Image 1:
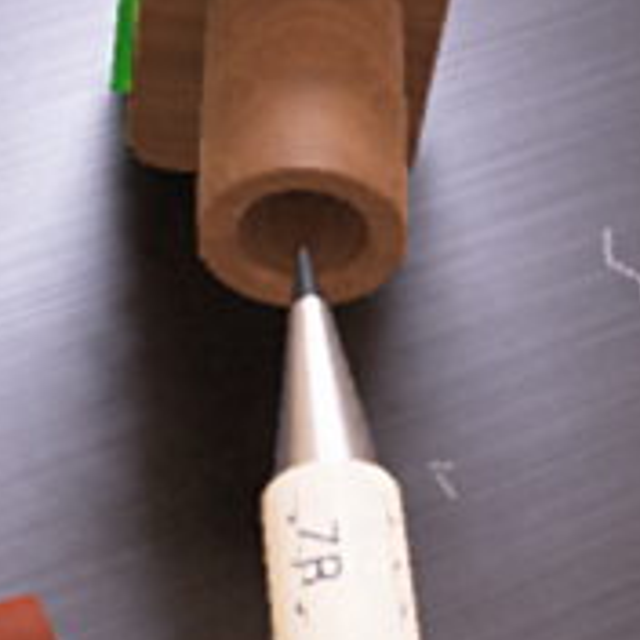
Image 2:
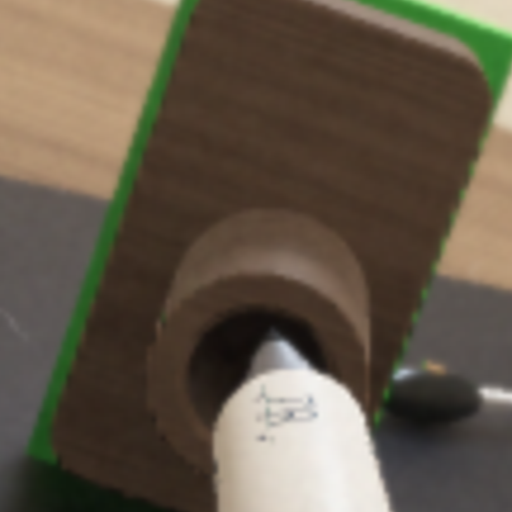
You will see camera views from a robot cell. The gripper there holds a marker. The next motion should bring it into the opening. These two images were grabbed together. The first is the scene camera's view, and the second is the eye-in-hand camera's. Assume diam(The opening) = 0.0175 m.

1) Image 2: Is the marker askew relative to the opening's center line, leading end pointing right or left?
Left
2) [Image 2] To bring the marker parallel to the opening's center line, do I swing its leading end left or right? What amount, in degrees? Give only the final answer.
Right, 5 degrees
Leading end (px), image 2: (272, 336)
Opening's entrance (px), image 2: (257, 383)
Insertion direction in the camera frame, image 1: [0.08, -0.70, 0.71]
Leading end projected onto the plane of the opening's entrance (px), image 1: (303, 196)
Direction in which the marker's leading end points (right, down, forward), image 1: [-0.01, -0.71, 0.70]
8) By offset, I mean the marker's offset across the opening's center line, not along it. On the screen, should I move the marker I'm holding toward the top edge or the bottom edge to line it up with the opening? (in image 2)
bottom
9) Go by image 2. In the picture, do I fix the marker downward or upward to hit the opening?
Fix it downward in the picture.
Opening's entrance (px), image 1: (301, 240)
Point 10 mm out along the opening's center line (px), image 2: (254, 406)
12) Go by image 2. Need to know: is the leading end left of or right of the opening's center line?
Right
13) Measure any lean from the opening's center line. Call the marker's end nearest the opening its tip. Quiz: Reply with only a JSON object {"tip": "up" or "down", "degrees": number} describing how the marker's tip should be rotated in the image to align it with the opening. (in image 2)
{"tip": "down", "degrees": 3}
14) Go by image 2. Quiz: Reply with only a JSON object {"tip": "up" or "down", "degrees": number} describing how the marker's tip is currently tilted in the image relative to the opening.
{"tip": "up", "degrees": 3}
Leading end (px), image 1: (302, 252)
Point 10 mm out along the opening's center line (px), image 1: (301, 300)
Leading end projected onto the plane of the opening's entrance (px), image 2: (274, 317)
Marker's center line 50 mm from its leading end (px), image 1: (341, 599)
